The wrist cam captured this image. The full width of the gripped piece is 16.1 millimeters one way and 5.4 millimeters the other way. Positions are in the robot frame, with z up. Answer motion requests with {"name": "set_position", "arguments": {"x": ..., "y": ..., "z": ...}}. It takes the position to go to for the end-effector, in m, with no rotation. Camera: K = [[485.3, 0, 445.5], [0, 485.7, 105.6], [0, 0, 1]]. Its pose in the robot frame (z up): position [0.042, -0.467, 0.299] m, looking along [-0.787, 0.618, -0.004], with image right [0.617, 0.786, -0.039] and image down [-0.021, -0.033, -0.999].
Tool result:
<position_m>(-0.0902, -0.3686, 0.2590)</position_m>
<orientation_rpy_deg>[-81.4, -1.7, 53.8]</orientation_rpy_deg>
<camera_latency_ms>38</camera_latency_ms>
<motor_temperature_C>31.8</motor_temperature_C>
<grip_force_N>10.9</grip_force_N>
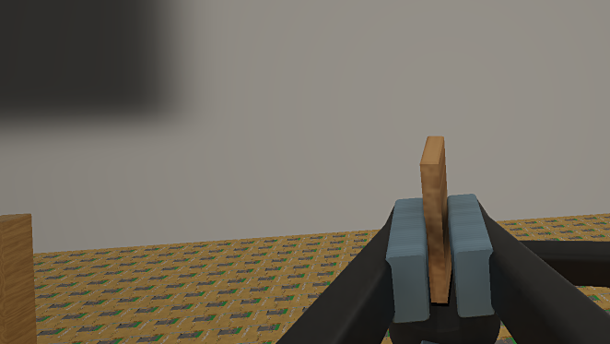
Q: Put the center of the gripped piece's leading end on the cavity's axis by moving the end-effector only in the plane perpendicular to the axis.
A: {"name": "set_position", "arguments": {"x": -0.0901, "y": -0.3685, "z": 0.2590}}

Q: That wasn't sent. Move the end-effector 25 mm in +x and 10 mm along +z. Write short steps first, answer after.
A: Now at (-0.0902, -0.3686, 0.2590)
Move by (0.0250, 0.0000, 0.0100)
x: -0.0902 + 0.0250 = -0.0652
y: -0.3686 + 0.0000 = -0.3686
z: 0.2590 + 0.0100 = 0.2690
Answer: {"name": "set_position", "arguments": {"x": -0.0652, "y": -0.3686, "z": 0.2690}}
